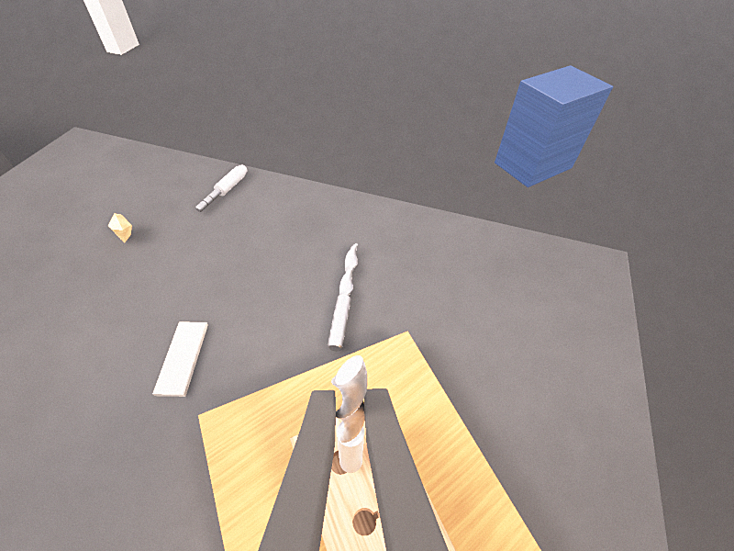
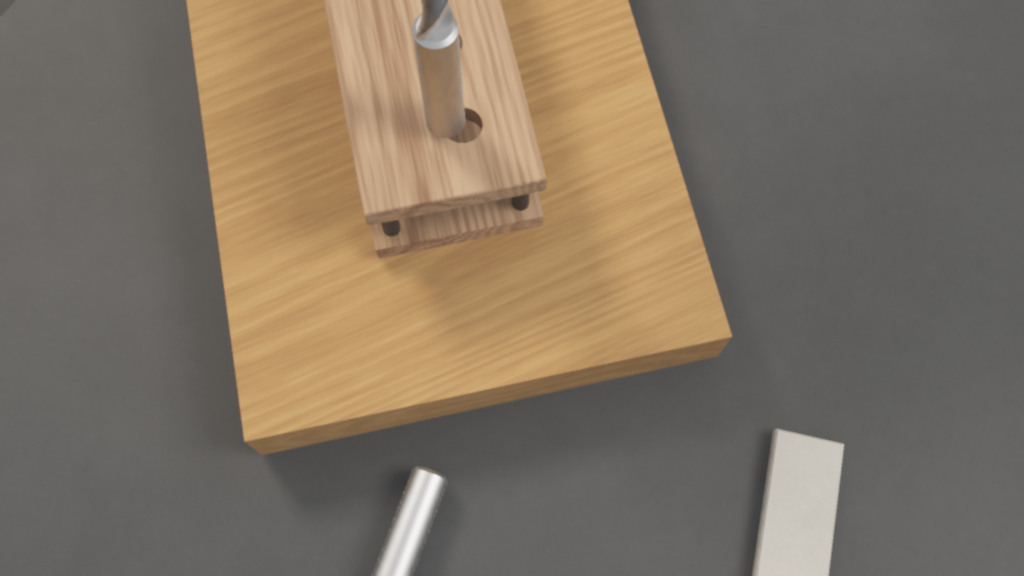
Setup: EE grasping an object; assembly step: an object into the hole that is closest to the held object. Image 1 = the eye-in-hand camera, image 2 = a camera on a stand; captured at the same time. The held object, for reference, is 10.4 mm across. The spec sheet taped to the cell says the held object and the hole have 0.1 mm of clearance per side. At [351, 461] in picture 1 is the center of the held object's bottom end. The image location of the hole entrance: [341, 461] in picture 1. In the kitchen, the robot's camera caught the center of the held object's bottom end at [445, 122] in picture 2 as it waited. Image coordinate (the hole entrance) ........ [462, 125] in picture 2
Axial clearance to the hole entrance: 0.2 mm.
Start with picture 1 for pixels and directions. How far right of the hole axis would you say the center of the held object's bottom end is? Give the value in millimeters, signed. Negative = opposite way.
+4.5
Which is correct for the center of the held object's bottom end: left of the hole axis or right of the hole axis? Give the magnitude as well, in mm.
4.5 mm right
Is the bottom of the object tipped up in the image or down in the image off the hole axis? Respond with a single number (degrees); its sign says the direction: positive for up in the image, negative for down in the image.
+0.4
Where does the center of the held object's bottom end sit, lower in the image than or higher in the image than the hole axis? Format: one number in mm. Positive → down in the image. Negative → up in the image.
-0.3
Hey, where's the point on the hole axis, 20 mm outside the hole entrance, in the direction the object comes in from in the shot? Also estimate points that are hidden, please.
[339, 449]
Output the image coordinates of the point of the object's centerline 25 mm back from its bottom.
[350, 445]
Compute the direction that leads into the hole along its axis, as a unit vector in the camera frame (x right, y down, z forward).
[-0.03, 0.63, 0.77]
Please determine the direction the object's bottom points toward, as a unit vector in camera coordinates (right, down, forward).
[-0.03, 0.63, 0.78]
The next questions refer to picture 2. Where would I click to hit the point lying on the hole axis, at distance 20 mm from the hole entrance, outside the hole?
[459, 85]
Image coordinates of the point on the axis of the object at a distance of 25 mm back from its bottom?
[439, 70]
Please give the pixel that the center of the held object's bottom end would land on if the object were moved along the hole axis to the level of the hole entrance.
[445, 122]
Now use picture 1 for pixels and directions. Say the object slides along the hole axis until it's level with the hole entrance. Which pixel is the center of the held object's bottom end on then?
[351, 461]
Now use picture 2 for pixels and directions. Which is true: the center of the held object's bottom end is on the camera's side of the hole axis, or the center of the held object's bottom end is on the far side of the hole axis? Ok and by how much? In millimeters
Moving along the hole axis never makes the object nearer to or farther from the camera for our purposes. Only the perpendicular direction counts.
1.2 mm to the far side
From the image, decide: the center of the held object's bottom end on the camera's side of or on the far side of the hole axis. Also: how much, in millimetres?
1.2 mm to the far side
